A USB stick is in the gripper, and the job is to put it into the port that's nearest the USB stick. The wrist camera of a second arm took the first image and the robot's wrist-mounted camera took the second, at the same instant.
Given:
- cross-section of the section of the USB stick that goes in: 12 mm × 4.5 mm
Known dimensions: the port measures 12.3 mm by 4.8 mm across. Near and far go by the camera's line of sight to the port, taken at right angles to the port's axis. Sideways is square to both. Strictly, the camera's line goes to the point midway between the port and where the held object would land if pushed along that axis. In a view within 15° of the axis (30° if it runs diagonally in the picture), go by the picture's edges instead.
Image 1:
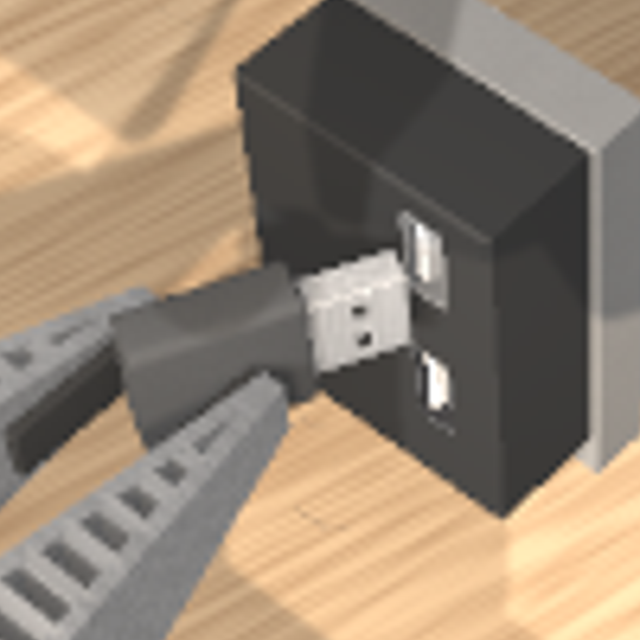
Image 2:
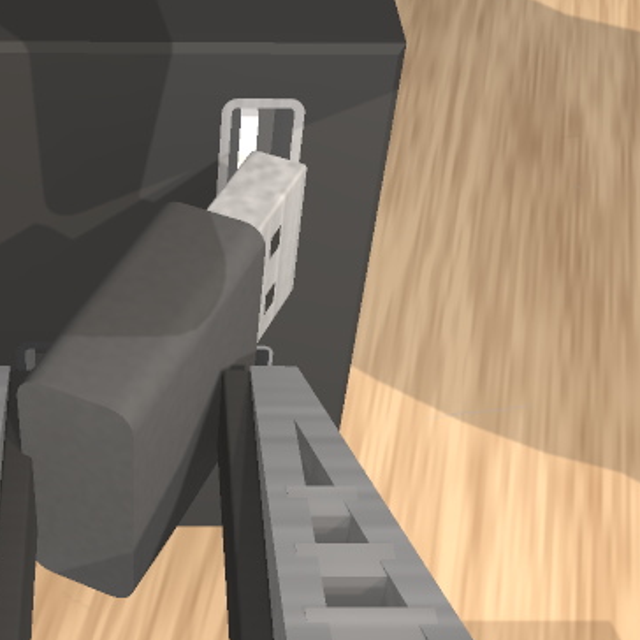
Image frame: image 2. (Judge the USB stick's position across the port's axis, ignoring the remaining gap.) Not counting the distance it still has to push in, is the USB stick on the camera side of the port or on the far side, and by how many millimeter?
On the far side, 1.2 mm.

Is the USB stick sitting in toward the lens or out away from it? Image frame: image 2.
out

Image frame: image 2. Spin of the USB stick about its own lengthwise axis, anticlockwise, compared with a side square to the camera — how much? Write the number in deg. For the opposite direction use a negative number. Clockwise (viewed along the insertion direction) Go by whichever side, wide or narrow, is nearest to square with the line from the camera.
+24

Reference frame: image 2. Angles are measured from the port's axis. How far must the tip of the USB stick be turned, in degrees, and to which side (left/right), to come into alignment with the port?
26 degrees, left

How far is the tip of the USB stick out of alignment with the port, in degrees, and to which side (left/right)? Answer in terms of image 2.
26 degrees, right

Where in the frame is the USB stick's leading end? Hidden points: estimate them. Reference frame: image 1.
(403, 295)

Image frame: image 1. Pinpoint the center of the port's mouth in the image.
(424, 261)

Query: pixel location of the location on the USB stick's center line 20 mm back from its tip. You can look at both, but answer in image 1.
(234, 351)

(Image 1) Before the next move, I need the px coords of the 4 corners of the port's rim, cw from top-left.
(405, 216), (437, 237), (441, 305), (411, 284)

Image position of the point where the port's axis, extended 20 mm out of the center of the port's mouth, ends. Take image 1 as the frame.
(300, 368)

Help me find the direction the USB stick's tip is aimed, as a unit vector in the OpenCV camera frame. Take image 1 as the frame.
[0.91, -0.30, 0.28]

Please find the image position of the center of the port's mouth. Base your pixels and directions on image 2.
(257, 175)

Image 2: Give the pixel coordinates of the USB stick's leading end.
(273, 221)

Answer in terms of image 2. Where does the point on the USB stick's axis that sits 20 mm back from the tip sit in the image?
(161, 378)

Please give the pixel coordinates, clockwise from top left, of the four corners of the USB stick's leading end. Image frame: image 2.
(252, 147), (308, 163), (293, 289), (242, 274)

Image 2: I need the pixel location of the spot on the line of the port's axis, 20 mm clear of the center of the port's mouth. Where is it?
(276, 343)

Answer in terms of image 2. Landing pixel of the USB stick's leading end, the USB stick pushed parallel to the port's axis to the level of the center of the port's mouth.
(269, 186)

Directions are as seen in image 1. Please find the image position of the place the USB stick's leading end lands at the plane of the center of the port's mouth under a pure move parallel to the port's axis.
(431, 271)
